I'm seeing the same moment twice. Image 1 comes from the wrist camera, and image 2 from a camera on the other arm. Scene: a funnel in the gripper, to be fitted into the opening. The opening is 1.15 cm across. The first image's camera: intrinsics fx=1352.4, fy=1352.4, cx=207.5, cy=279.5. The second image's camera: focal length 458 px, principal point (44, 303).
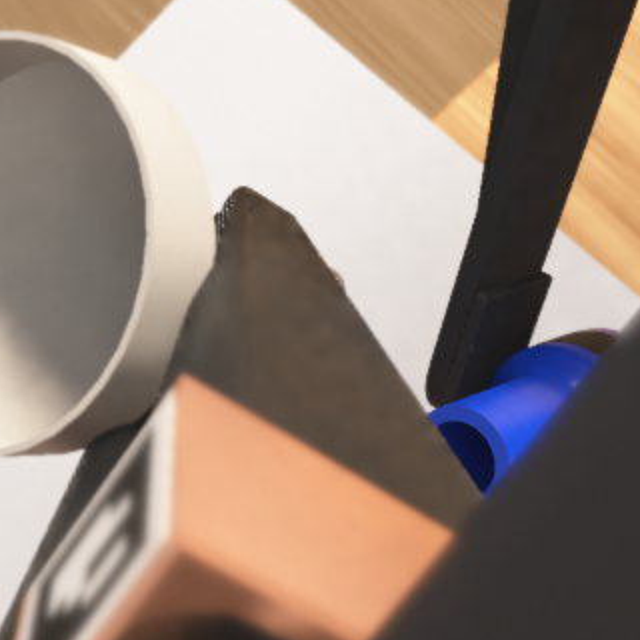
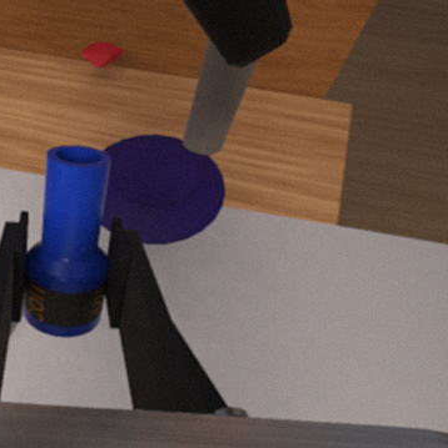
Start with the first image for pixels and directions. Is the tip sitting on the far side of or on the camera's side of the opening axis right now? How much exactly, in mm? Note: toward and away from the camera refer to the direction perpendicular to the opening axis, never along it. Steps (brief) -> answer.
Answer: The first image: tip at (320, 294), opening at (458, 460)
The second image: tip at (202, 144), opening at (78, 155)
Let g be the gap along the axis, d the offset away from the first image's camera, and s the offset downward in the first image
s ≈ -28.3 mm
In the first image it looks 7.8 mm out along the axis: 0.54 g + 0.84 d + 0.11 s = 7.8
In the second image it looks 4.5 mm out along the axis: 0.95 g + 0.23 d + 0.22 s = 4.5
Solving: g = 9.6 mm, d = 6.8 mm
=> 6.8 mm to the far side
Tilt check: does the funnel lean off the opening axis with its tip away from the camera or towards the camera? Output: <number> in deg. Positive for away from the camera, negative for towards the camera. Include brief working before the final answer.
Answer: Tip at (320, 294)
50 mm back along its center line: (103, 261)
If it were straight, that would be at (69, 347)
The difference has a component of 50.3 px towards the camera
At about 6.31 px/mm, that's 50.3 / 6.31 = 8.0 mm
Its back end leans asin(8.0 / 50) = 9° that way, so its tip points away from the camera
=> +9
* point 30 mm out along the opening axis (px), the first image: (339, 512)
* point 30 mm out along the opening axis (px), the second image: (94, 13)
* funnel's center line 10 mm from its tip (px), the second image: (217, 96)
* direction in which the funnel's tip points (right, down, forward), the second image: [-0.04, 0.65, 0.76]
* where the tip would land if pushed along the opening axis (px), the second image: (190, 188)
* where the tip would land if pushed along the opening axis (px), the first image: (358, 286)
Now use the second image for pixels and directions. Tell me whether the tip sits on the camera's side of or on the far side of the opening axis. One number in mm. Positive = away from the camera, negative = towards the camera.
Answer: -11.6
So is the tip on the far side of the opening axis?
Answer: no
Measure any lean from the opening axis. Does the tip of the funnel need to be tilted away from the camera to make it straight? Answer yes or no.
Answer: no
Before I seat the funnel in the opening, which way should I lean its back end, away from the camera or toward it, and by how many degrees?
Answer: Away from the camera, by 13 degrees.
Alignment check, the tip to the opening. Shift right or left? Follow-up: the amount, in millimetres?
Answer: 26.7 mm left
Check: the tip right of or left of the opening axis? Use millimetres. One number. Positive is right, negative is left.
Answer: +26.7
